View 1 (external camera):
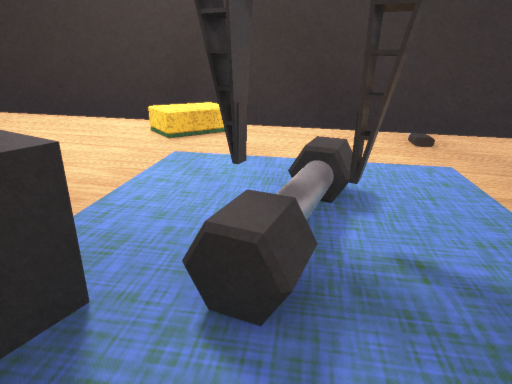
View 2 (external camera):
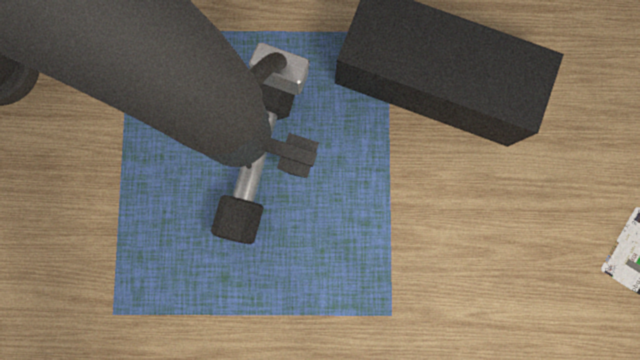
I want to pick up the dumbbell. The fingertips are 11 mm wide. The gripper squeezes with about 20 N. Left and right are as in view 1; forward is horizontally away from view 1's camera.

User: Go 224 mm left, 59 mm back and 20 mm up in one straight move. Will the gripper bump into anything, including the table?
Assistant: Yes.
